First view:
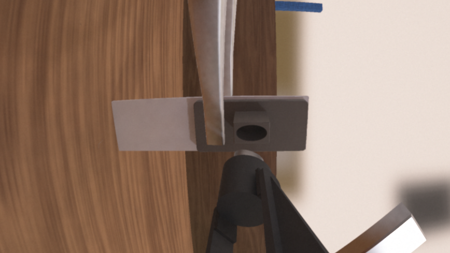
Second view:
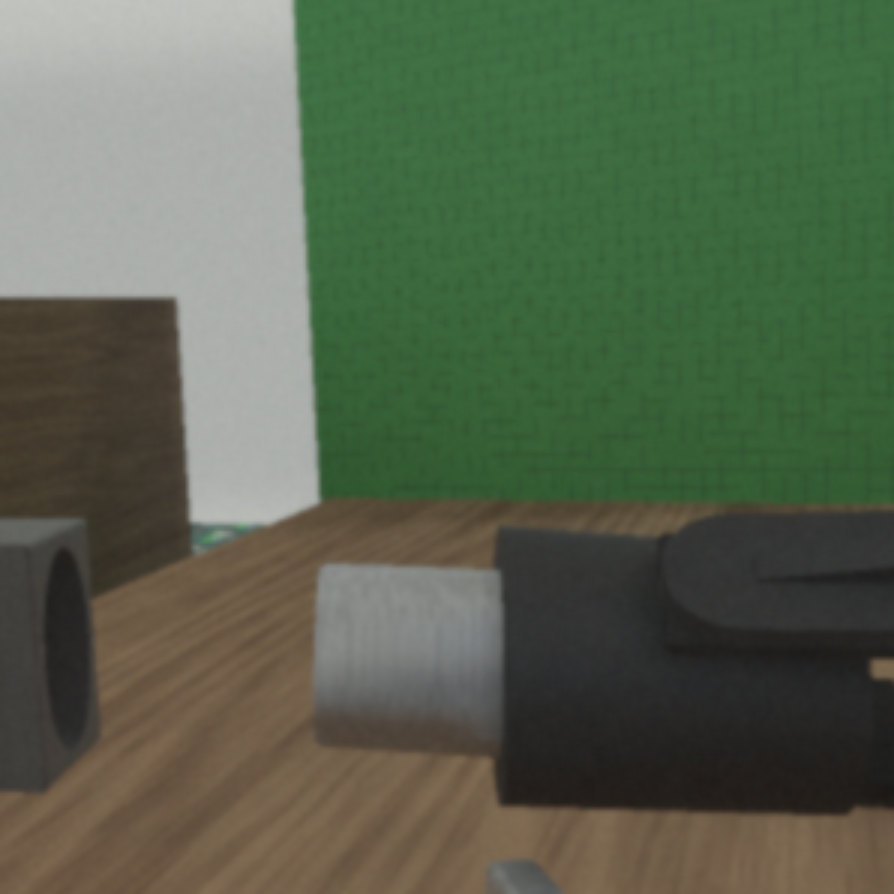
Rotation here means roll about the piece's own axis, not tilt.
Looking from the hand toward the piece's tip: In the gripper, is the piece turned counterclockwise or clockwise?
Counterclockwise
